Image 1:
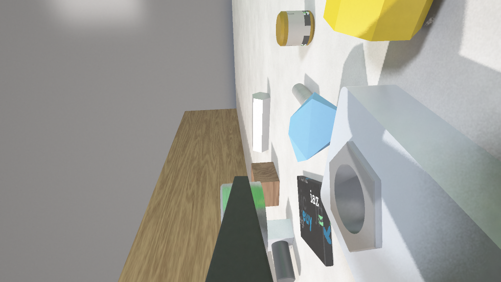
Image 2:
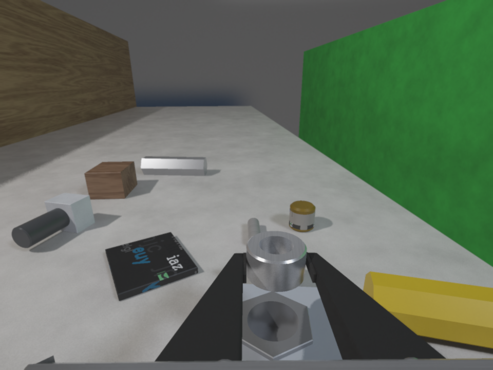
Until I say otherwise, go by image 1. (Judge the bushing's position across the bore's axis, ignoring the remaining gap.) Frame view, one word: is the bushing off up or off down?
down
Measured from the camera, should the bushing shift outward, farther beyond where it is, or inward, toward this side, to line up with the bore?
Outward
